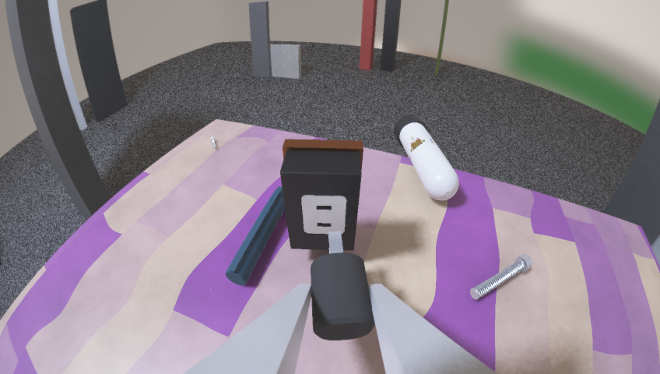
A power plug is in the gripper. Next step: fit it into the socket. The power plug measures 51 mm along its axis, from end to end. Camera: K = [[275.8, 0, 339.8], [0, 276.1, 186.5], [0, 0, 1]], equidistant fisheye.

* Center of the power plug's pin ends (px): (334, 240)
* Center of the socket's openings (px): (324, 216)
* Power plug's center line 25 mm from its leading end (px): (338, 280)
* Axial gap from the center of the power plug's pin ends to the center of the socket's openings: 9 mm
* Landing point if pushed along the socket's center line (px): (334, 227)
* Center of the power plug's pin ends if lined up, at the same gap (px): (323, 229)
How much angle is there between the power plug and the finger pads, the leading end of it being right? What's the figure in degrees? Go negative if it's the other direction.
-5
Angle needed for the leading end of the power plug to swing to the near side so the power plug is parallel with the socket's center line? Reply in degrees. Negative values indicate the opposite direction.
0
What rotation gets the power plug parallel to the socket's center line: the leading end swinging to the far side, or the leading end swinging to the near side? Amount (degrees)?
0 degrees
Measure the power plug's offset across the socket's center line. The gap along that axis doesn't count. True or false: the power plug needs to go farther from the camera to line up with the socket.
False
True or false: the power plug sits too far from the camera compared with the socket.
True
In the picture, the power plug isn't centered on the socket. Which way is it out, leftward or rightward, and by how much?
Rightward, 6 mm
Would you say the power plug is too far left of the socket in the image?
No
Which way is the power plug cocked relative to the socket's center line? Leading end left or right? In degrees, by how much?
5 degrees left
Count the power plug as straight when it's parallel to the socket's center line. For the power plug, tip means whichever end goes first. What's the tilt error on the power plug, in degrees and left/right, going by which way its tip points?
5° left
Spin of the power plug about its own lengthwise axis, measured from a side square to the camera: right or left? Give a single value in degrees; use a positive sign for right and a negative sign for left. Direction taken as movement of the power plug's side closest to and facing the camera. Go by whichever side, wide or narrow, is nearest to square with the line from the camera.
3
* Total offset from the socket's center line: 10 mm
